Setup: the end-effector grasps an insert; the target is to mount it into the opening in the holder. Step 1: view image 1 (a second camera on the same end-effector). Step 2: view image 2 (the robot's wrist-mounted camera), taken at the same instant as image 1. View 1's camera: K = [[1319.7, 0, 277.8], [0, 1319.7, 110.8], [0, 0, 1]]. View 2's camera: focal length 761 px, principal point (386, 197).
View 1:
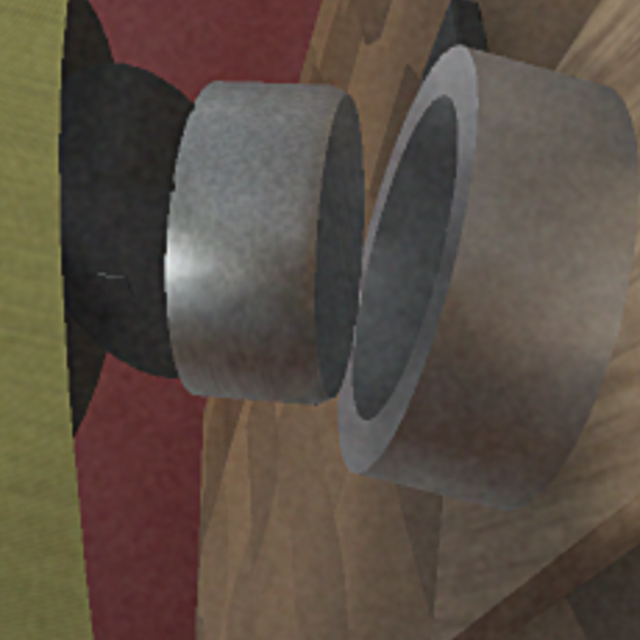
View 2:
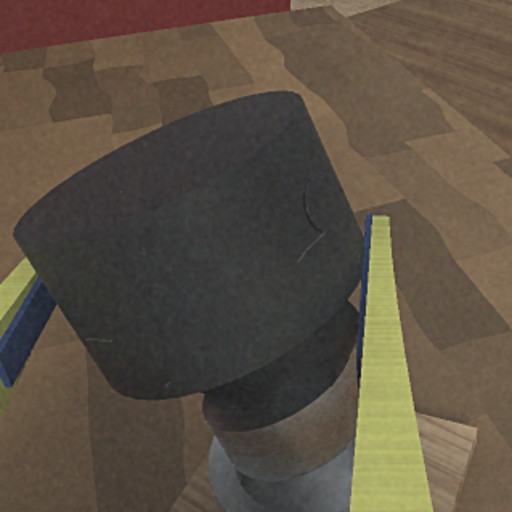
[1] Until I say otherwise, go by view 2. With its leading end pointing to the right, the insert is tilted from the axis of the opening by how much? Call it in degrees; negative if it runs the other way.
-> 18

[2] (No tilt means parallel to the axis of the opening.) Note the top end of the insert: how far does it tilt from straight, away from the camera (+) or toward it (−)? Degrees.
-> 11°

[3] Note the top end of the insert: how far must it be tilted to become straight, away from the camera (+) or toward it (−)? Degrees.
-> -11°

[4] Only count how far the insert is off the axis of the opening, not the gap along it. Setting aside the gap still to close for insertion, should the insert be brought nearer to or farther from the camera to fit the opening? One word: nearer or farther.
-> nearer

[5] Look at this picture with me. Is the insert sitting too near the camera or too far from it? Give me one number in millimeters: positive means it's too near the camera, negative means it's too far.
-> -1.6 mm
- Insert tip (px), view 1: (342, 244)
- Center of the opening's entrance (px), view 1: (401, 254)
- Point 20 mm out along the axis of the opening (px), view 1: (198, 201)
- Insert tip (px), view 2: (304, 422)
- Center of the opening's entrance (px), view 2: (313, 446)
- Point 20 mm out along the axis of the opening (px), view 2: (306, 373)
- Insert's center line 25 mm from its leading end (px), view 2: (249, 322)
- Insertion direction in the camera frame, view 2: [0.02, 0.85, 0.53]
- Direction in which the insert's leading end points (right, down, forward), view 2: [0.36, 0.85, 0.38]
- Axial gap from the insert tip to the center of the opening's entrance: 5.4 mm
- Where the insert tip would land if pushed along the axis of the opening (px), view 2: (306, 441)
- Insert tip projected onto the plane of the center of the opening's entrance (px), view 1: (396, 258)
